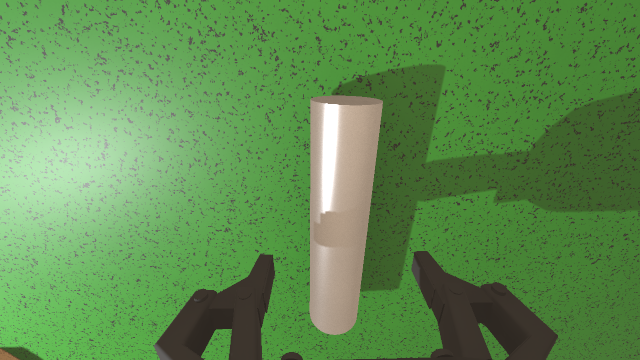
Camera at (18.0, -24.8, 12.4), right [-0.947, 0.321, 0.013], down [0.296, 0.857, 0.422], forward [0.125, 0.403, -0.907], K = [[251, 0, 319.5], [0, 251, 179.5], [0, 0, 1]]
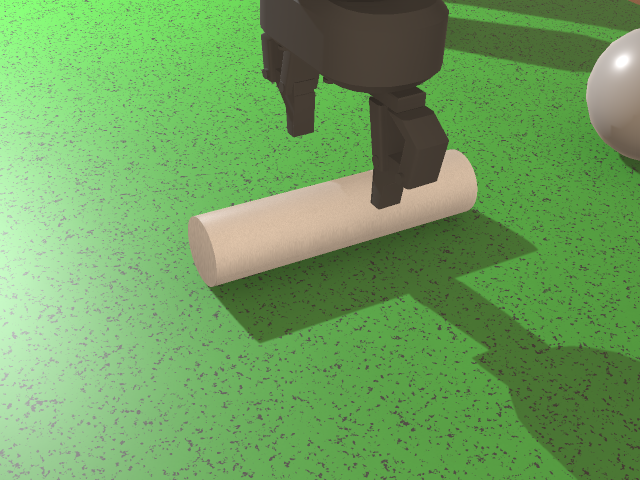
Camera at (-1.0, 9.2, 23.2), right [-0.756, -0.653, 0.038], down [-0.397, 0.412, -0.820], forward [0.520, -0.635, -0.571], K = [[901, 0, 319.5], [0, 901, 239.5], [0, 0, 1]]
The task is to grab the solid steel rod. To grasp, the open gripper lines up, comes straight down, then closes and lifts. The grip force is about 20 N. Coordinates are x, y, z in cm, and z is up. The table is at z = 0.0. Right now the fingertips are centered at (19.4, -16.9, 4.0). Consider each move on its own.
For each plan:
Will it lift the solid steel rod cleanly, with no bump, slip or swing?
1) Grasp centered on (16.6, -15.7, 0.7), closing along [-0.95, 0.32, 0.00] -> No
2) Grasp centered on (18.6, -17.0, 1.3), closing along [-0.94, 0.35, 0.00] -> Yes
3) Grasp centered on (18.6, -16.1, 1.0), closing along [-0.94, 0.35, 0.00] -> Yes
